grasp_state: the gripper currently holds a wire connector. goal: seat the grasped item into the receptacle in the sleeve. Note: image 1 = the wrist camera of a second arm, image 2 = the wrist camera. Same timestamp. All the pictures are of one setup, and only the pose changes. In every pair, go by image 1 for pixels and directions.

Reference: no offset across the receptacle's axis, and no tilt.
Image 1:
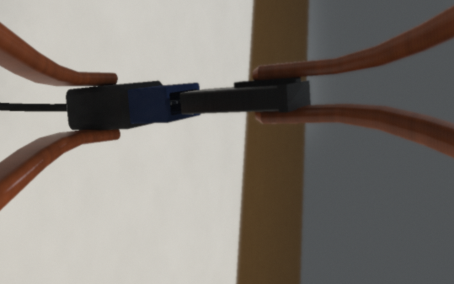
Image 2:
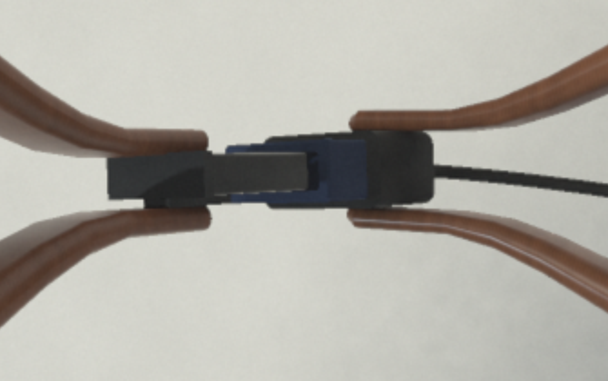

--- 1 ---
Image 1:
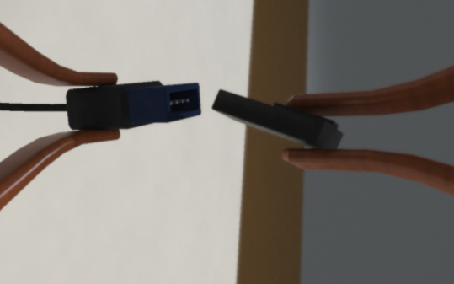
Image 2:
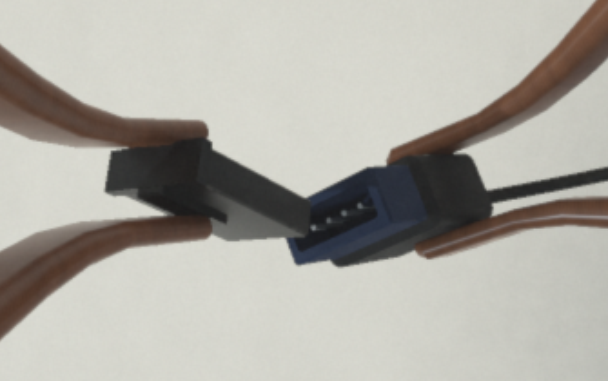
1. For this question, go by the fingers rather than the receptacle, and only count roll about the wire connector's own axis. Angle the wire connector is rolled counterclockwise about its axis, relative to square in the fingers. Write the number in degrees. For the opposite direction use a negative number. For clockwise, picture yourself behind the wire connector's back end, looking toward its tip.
3.8
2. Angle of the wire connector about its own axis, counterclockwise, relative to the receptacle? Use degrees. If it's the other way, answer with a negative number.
-18.2
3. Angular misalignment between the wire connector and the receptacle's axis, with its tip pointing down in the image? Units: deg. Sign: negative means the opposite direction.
-19.7
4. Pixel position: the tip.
[226, 105]

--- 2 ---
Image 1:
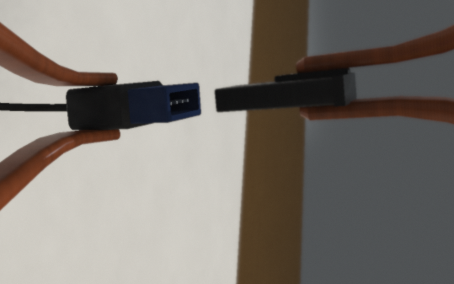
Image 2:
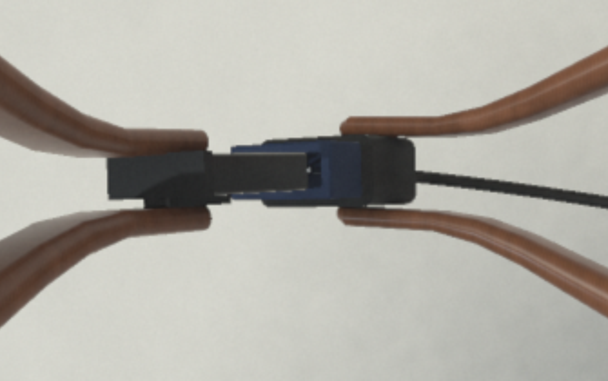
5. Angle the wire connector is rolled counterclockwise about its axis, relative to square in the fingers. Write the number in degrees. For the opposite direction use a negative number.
0.0
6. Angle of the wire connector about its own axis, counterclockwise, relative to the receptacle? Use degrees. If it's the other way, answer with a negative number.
0.0
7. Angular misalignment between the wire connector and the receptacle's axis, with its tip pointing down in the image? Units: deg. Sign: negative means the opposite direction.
1.6
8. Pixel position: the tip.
[226, 98]

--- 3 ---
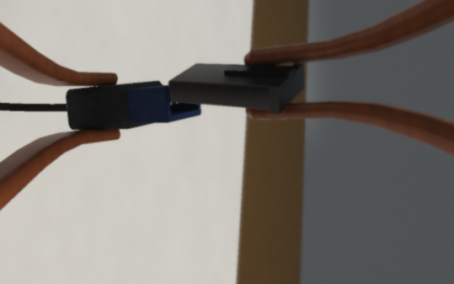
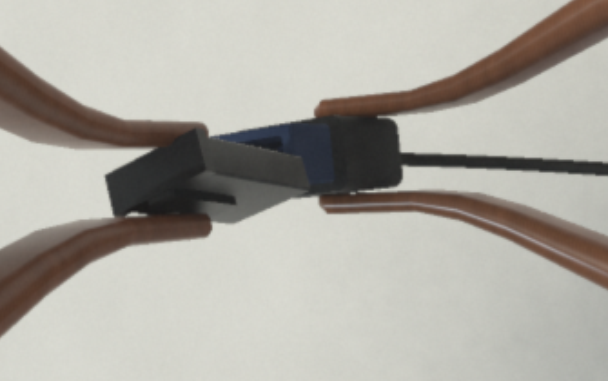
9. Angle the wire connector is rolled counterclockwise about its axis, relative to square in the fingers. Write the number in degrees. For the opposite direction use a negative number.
19.9
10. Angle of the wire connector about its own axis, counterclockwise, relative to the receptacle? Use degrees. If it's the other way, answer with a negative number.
15.2
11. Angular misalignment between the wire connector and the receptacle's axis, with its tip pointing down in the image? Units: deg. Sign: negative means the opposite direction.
-7.0
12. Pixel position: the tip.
[183, 81]
